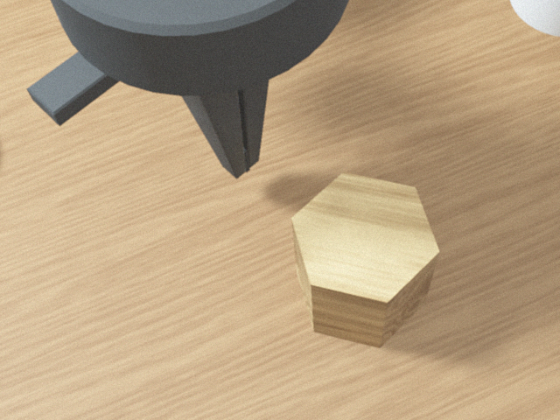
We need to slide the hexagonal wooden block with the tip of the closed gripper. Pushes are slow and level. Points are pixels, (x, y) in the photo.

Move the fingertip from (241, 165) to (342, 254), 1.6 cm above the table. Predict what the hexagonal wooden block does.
It slides along with almost no turn.
